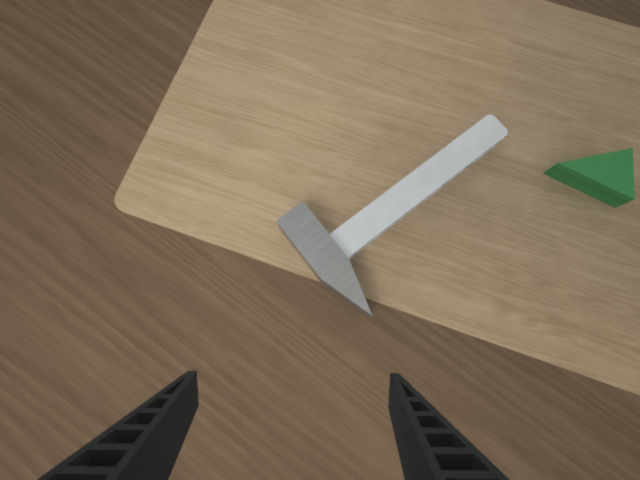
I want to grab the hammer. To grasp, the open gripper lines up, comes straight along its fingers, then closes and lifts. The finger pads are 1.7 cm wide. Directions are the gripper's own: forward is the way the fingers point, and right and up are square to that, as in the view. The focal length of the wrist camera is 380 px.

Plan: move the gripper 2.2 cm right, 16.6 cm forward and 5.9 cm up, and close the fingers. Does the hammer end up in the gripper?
No.

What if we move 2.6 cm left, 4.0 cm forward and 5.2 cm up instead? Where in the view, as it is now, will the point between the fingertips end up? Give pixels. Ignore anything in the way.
[247, 250]

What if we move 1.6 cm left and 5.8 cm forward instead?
[272, 330]
